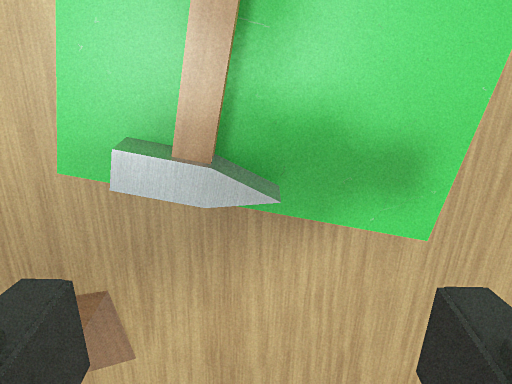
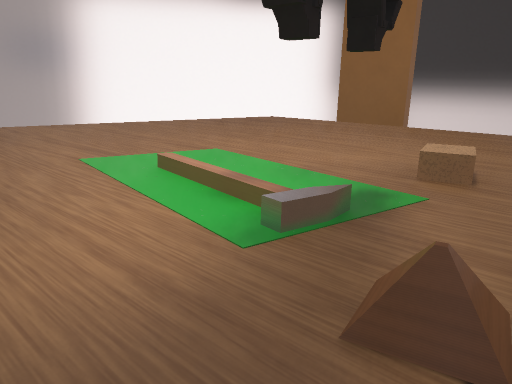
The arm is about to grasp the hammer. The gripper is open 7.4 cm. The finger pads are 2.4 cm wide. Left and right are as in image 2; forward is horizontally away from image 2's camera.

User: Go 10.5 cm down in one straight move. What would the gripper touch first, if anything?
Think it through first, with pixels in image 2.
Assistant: Path of the gripper's tip: (334, 45) to (324, 189)
Height above the table: 12.0 cm to 1.5 cm
After 10.0 cm, a finger hits the hammer at (308, 194).
Answer: The hammer
